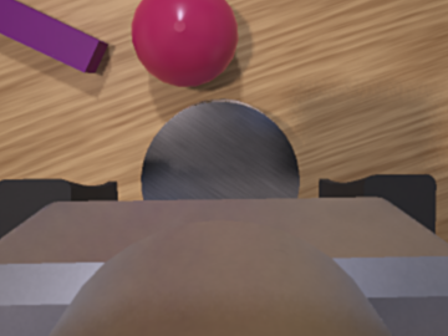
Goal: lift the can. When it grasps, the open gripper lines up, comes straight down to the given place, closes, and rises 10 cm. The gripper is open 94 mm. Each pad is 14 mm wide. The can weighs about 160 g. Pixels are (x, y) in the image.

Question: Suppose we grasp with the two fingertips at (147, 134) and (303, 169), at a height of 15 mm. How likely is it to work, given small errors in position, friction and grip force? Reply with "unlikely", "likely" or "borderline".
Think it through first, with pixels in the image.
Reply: Way in: clear.
The fingers overlap it by 20 mm from their tips.
Width at the pads: 84 mm
Once gripped, the pads press on it about 5° from head-on.
Weight: about 160 g
Center of mass: (220, 172), 12 mm horizontally from the middle of where it's gripped
The pads can hold that.
Answer: likely
